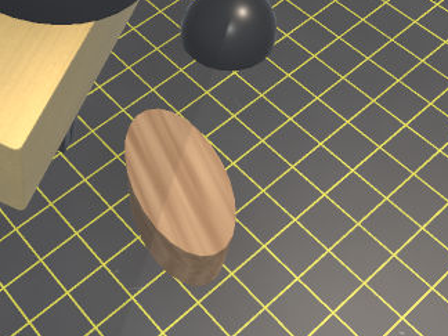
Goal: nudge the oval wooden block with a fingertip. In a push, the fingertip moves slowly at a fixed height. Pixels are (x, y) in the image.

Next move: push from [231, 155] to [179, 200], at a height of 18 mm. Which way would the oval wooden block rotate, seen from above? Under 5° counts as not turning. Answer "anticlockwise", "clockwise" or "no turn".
no turn
